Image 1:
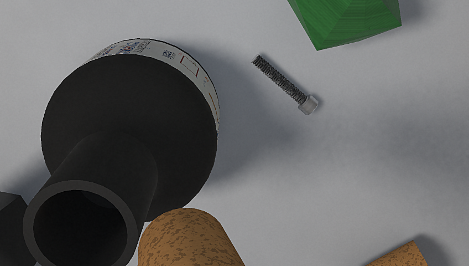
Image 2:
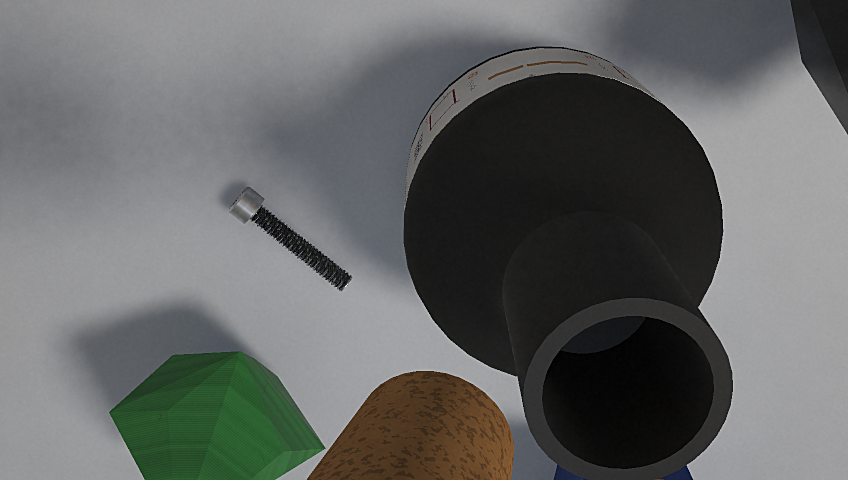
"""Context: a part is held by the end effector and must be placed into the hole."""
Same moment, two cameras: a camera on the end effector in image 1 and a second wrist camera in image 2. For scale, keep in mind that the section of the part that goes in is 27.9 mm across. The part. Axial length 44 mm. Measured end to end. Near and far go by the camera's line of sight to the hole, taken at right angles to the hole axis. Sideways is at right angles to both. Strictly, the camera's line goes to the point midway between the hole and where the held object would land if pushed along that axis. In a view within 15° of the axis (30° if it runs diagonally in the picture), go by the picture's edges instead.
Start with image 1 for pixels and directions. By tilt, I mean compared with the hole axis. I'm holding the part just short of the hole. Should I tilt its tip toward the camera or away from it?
Toward the camera.

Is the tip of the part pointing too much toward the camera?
No

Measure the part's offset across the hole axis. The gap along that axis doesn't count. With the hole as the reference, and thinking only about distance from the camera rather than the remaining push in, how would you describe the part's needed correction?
Further from the camera

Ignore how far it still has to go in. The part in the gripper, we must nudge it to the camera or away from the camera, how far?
Away from the camera, 13.1 mm.

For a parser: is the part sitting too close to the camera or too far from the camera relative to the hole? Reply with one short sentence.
It is too close to the camera.

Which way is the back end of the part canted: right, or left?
It's canted right.

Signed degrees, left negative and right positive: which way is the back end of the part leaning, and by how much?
+11°

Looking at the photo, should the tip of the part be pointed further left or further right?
It should be pointed further right.

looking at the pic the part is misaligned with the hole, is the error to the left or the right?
to the right

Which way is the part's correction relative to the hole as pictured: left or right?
Left

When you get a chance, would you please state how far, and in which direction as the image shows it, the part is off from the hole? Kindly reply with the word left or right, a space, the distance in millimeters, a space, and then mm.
right 29.2 mm
